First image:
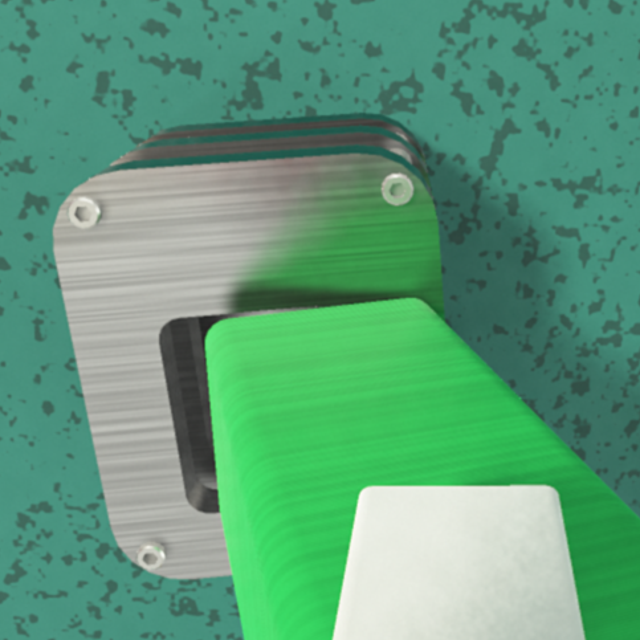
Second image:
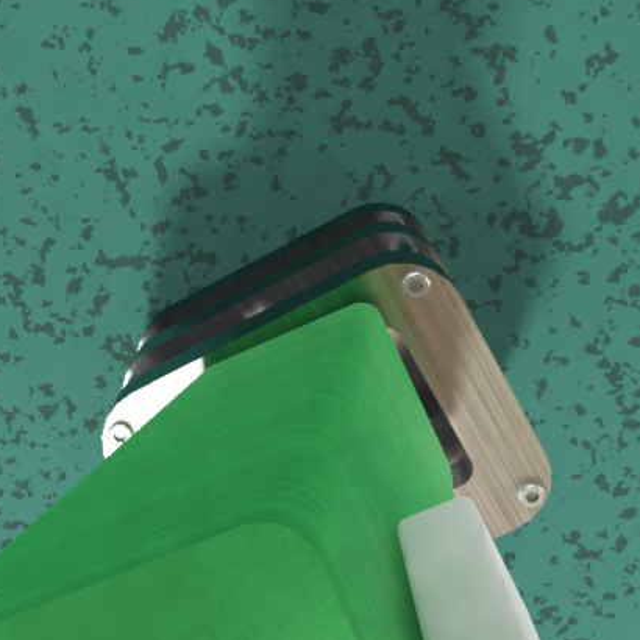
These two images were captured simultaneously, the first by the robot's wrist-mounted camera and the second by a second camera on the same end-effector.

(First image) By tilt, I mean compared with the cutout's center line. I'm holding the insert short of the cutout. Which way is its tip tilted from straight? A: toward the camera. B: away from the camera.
B

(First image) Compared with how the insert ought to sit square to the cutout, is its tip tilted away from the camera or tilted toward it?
Away from the camera

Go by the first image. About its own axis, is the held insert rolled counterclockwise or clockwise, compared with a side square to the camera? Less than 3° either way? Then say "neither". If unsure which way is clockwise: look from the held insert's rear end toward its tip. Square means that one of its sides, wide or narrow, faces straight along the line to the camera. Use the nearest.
Clockwise

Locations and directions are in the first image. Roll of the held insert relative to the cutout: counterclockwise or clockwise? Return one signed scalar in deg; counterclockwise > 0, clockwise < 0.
-3

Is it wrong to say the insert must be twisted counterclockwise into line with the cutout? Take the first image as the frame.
No

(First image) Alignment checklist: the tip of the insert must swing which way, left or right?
right

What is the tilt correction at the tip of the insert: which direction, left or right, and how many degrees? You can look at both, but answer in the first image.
Right, 14°

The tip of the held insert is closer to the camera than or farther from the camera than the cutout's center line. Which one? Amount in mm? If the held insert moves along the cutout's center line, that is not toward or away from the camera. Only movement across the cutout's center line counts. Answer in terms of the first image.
3 mm closer

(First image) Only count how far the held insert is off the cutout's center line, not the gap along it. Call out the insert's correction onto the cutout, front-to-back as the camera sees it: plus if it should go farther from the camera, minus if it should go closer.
+3 mm
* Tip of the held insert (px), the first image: (327, 412)
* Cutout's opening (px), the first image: (282, 411)
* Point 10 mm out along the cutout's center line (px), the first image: (275, 443)
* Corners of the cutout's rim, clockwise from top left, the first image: (154, 319), (381, 300), (399, 495), (189, 515)
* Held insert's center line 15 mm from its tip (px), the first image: (349, 458)
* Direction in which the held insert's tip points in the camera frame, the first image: [-0.35, -0.26, 0.90]
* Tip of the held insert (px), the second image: (322, 426)
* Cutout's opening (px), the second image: (349, 442)
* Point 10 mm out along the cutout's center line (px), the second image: (353, 474)
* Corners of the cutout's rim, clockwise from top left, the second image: (216, 407), (391, 319), (480, 477), (311, 555)
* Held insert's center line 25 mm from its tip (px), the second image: (303, 477)
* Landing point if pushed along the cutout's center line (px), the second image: (321, 412)
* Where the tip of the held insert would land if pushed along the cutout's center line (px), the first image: (329, 398)

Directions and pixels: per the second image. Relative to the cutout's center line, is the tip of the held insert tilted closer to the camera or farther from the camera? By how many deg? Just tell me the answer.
14° farther

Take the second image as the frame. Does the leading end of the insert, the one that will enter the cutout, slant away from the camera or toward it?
away
